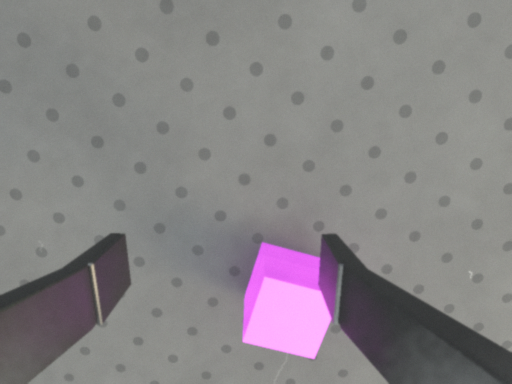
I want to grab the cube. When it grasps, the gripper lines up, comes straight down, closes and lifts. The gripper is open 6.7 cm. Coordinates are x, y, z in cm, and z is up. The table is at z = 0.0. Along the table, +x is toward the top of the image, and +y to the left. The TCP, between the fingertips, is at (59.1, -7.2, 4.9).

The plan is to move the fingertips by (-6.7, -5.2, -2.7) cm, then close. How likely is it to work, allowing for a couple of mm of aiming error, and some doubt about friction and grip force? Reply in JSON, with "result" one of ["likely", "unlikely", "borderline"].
{"result": "unlikely"}

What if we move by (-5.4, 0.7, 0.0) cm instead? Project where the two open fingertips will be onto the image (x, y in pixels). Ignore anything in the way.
(126, 381) and (294, 380)

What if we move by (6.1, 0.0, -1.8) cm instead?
(130, 78) and (318, 80)

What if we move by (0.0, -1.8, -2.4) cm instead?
(194, 232) and (349, 232)
